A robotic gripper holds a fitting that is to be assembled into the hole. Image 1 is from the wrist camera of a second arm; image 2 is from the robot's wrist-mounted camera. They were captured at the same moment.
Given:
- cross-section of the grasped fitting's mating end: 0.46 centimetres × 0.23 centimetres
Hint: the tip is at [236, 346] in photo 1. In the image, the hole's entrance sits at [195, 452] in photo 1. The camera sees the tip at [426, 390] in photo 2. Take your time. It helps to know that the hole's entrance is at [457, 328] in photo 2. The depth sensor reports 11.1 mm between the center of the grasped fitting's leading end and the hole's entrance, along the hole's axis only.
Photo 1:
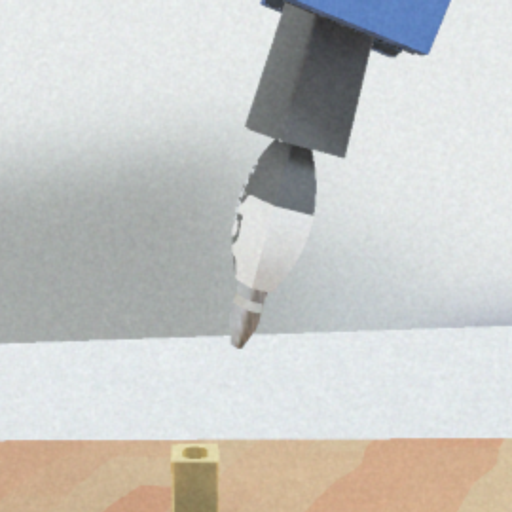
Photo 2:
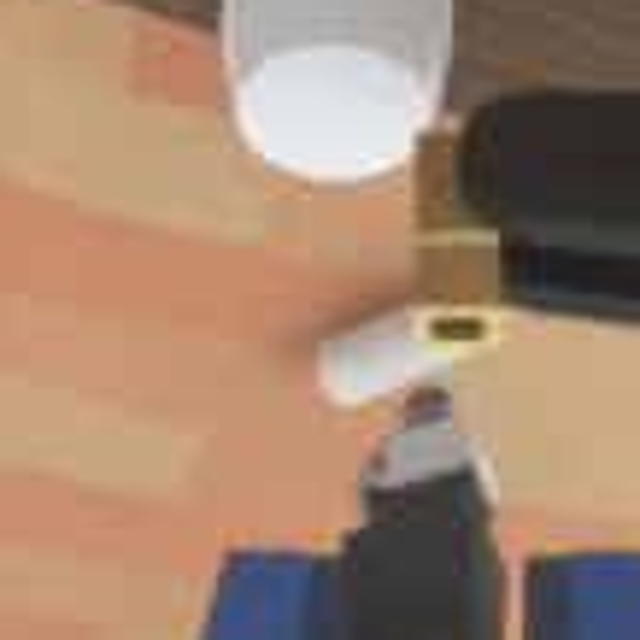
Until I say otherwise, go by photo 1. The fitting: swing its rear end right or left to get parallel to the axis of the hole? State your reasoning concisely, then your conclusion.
Tip at [236, 346]
30 mm back along its center line: [316, 64]
If it were straight, that would be at [237, 52]
The difference has a component of 79.1 px right
At about 9.85 px/mm, that's 79.1 / 9.85 = 8.0 mm
Its rear end leans asin(8.0 / 30) = 15° that way, so its tip points left
So: Left

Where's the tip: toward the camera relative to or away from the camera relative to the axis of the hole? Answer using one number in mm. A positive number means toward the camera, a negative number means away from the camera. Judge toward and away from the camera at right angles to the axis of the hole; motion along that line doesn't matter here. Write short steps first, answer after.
Photo 1: tip at [236, 346], hole at [195, 452]
Photo 2: tip at [426, 390], hole at [457, 328]
Let g be the gap along the axis, d the offset away from photo 1's camera, and s the offset to the right in photo 1
s ≈ 4.5 mm
In photo 1 it looks 11.4 mm out along the axis: 0.97 g + 0.26 d = 11.4
In photo 2 it looks -2.5 mm across the axis (right is positive): -1.0 d + 0.03 s = -2.5
Solving: g = 11.0 mm, d = 2.6 mm
So: -2.6

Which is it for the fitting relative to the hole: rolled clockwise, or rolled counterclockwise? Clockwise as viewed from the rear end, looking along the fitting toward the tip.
Counterclockwise
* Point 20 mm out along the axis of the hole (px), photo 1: [193, 267]
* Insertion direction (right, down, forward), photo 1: [0.00, 0.95, 0.32]
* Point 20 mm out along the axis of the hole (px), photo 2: [460, 512]
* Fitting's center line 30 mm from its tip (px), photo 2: [424, 626]
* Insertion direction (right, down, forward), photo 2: [0.00, -0.60, 0.80]
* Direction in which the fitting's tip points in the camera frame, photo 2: [0.00, -0.37, 0.93]
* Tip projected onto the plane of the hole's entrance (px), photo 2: [426, 291]
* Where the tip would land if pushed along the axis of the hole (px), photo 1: [236, 446]

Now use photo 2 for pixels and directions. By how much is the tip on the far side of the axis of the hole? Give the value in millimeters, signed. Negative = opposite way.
-4.6

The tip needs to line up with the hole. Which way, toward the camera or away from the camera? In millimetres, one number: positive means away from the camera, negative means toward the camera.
+4.6
